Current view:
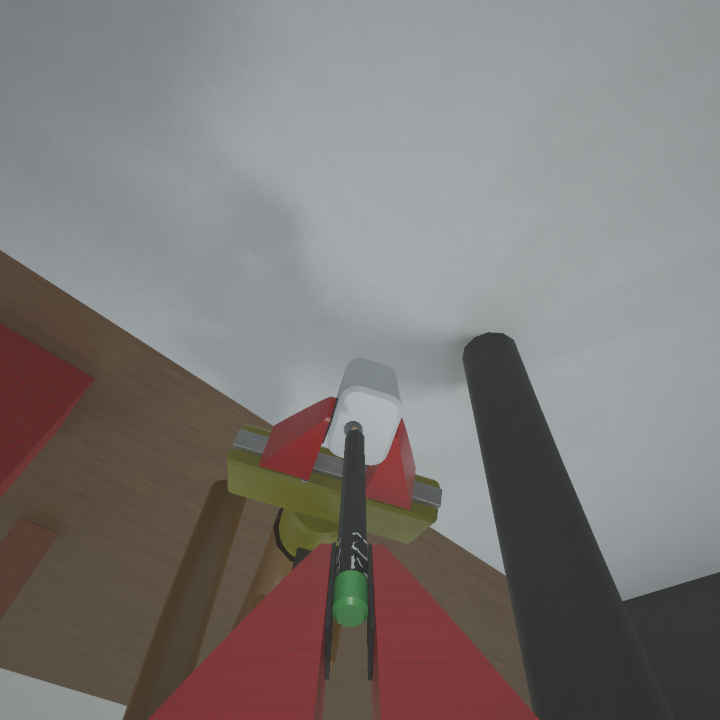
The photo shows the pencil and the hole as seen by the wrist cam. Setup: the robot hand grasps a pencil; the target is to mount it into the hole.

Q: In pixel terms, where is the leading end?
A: [354, 426]
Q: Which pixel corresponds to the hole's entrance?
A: [353, 430]
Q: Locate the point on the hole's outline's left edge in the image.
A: [343, 429]
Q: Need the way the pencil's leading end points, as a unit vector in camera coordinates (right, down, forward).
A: [0.00, -0.26, 0.96]
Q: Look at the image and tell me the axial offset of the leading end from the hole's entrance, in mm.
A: 7.4 mm
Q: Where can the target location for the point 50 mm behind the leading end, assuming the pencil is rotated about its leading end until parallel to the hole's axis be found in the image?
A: [349, 493]
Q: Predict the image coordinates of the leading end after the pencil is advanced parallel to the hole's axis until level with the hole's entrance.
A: [355, 419]
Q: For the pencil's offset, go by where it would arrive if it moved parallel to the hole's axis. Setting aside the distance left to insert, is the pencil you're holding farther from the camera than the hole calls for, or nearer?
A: Nearer
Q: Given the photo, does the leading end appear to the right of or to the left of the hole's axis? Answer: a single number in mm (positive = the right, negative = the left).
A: 0.6
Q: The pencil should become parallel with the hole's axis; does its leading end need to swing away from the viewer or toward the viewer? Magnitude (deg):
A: 0 degrees
